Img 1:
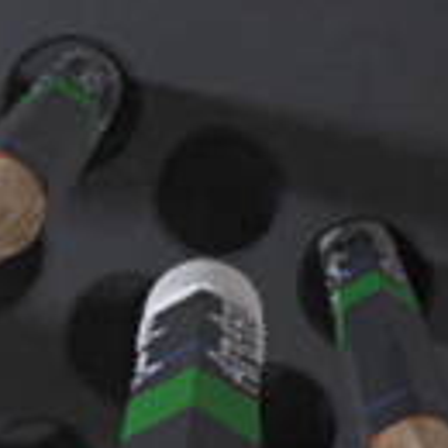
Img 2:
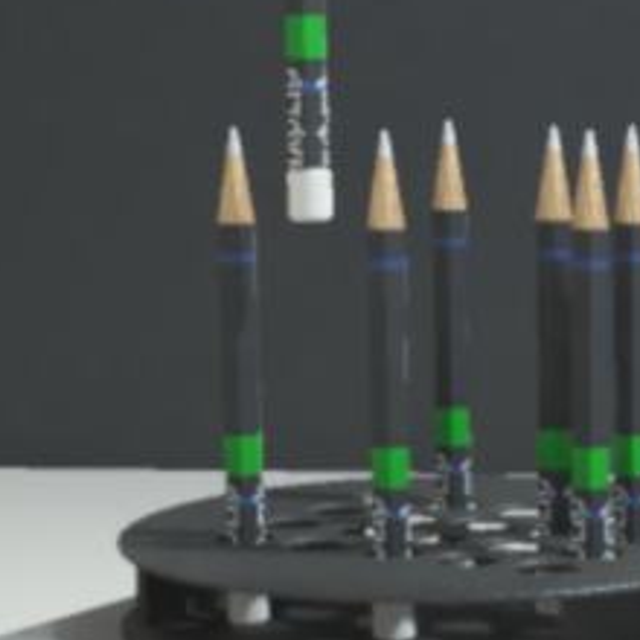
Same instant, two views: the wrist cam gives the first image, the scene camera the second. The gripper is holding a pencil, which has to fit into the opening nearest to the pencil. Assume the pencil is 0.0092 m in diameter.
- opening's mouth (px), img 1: (219, 194)
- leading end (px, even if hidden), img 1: (204, 315)
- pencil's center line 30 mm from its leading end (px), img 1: (195, 418)
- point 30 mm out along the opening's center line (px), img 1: (215, 242)
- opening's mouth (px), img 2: (317, 543)
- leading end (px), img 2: (310, 220)
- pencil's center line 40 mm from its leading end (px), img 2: (305, 34)
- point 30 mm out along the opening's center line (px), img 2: (314, 411)
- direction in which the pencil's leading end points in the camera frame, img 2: [0.00, 0.98, 0.21]
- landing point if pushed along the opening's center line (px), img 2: (318, 545)
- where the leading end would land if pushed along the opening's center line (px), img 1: (216, 177)

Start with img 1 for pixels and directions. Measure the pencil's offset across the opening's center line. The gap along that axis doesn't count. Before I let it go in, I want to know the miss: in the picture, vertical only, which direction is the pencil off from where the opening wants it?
Up

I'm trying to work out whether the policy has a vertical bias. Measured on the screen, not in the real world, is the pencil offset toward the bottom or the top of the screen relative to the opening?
Top

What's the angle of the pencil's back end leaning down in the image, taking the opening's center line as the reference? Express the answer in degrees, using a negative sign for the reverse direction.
0.0
